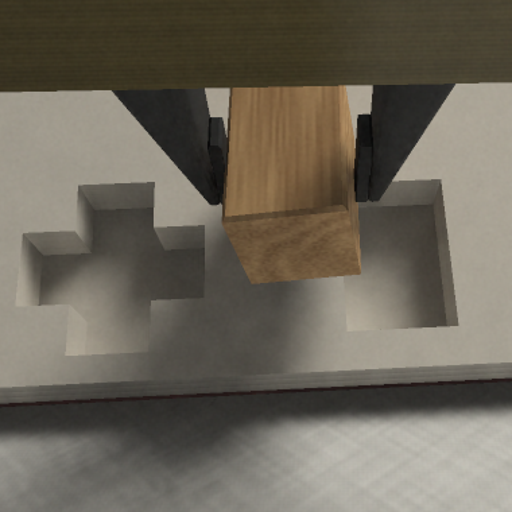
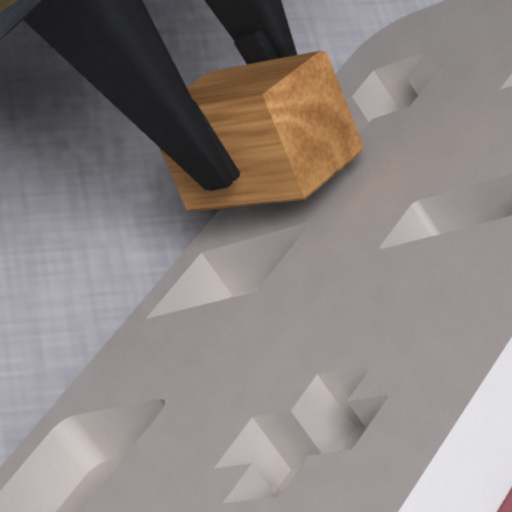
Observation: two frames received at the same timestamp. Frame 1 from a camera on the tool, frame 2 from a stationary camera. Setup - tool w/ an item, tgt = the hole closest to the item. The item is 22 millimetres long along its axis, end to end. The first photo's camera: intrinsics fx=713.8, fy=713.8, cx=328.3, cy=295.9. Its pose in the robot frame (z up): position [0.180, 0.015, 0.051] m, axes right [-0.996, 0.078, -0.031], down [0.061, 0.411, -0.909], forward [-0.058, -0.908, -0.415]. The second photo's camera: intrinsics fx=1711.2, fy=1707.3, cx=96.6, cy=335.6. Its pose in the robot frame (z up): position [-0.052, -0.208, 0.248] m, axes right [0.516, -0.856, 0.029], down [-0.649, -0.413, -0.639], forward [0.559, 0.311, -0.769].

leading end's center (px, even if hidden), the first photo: (306, 211)
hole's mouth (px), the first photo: (395, 252)
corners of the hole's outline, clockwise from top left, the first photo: (337, 183), (440, 179), (458, 325), (347, 331)
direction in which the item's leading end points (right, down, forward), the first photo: [0.14, 0.46, 0.87]
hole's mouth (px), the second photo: (227, 270)
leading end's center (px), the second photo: (275, 182)
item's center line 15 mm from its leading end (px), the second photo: (247, 114)
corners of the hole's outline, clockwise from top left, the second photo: (201, 252), (312, 220), (256, 291), (145, 319)
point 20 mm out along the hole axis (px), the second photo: (170, 191)
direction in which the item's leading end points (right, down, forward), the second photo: [0.40, 0.86, 0.33]
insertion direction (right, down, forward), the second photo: [0.58, 0.76, 0.30]
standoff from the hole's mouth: 7.0 mm
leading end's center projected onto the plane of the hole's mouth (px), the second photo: (294, 210)
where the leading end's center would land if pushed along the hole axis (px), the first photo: (306, 227)
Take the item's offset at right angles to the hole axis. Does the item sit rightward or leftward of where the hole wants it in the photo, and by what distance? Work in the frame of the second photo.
Rightward, 17.7 mm
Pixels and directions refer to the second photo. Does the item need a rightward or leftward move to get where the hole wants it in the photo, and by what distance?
Leftward, 17.7 mm
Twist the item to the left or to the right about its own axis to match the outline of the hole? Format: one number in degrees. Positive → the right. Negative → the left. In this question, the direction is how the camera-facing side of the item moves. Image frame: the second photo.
+1
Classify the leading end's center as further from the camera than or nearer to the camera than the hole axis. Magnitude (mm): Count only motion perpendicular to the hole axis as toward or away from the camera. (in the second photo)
further, 7.1 mm
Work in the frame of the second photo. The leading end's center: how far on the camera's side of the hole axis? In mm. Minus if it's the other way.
-7.1
